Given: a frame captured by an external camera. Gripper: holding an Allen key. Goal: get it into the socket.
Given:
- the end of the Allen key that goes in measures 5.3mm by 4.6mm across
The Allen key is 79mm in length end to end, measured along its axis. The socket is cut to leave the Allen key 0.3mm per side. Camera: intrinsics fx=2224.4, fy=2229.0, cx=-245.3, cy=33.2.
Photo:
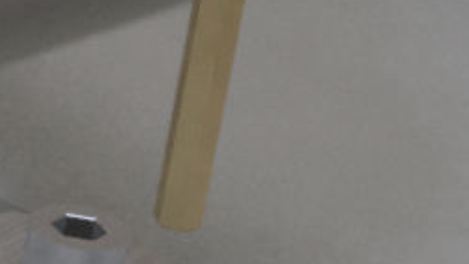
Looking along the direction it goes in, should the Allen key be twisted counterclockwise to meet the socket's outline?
Yes.
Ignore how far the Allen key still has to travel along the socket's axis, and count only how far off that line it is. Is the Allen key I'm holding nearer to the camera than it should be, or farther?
It's farther than it should be.
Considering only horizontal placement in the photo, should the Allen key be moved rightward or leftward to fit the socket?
It should be moved leftward.
